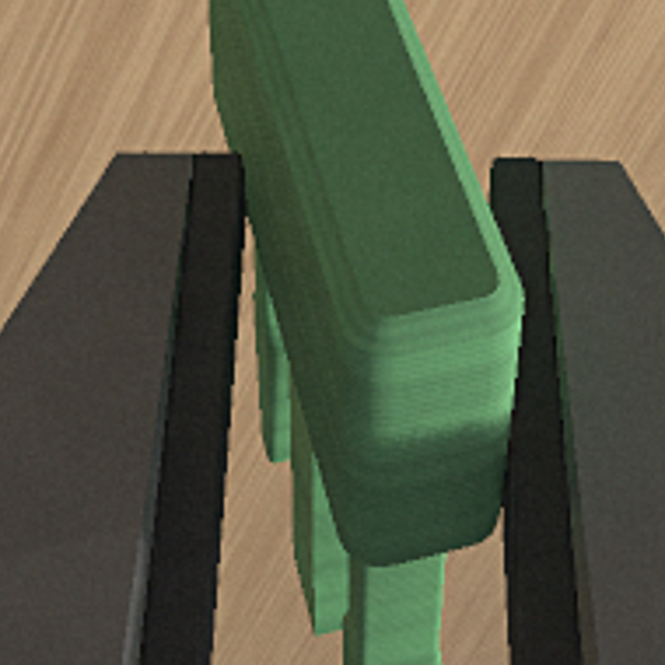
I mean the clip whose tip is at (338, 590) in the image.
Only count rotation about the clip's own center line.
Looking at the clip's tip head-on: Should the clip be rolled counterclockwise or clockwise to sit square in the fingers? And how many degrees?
16 degrees counterclockwise
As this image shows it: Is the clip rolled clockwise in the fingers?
No
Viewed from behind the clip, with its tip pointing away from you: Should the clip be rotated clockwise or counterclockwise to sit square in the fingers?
Clockwise
